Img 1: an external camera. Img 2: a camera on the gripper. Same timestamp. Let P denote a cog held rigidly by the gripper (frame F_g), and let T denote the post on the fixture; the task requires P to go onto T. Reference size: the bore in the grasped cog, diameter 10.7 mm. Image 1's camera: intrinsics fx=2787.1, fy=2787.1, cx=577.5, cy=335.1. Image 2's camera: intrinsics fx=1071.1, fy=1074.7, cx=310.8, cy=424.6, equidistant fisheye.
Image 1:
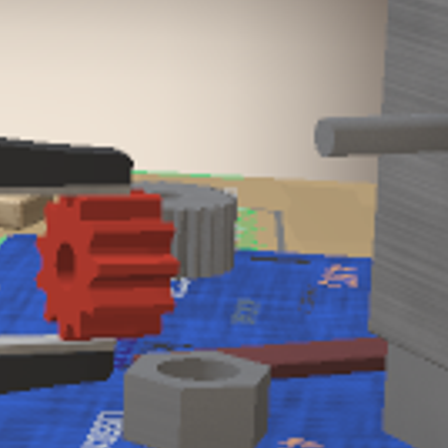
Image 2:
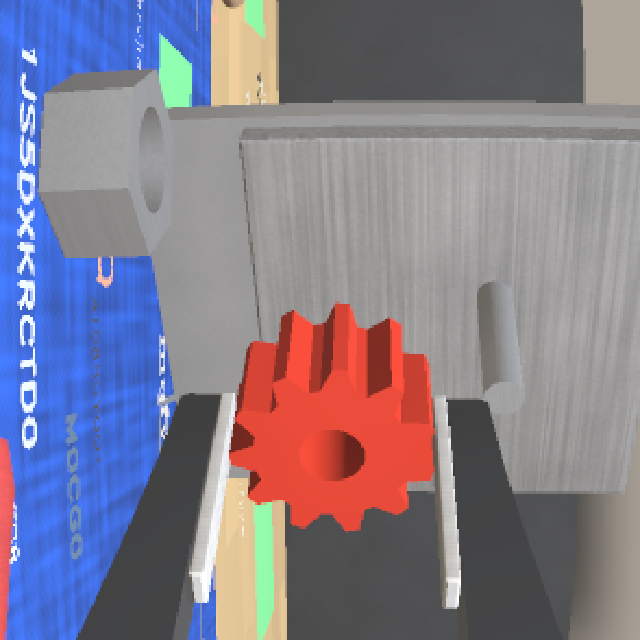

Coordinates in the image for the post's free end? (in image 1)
(324, 137)

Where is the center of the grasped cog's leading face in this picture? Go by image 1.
(146, 263)

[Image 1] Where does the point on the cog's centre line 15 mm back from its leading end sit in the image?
(84, 265)

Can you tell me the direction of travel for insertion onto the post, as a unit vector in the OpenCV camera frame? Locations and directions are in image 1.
[0.82, -0.08, 0.57]

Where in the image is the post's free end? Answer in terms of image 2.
(504, 398)

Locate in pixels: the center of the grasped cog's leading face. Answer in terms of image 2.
(335, 385)

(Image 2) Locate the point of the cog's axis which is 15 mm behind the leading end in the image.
(332, 438)

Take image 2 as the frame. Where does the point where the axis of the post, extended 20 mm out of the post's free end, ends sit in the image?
(509, 461)

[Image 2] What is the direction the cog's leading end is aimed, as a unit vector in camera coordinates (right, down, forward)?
[0.05, -0.62, 0.79]

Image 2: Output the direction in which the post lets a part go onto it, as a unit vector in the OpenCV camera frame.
[0.08, -0.64, 0.77]

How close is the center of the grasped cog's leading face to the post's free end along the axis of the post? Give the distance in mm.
29 mm

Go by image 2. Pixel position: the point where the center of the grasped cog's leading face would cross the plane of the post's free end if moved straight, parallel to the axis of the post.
(345, 295)

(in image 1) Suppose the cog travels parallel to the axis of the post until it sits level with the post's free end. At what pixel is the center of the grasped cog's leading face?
(260, 255)

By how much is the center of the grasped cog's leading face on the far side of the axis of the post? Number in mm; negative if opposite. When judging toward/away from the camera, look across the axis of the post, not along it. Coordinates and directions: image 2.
-26

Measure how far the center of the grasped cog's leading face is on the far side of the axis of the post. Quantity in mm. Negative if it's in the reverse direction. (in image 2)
-26

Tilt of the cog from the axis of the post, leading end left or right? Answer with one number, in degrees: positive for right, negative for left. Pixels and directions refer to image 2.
-2.3

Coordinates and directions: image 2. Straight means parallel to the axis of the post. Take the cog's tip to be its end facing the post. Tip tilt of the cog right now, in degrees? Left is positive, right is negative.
+2.3°

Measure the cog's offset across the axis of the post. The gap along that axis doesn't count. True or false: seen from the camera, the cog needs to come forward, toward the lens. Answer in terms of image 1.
True

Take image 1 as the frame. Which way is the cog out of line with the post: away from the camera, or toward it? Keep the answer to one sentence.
It is out of line away from the camera.

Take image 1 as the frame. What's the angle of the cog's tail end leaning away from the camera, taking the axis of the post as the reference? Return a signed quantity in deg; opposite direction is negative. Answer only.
0.9
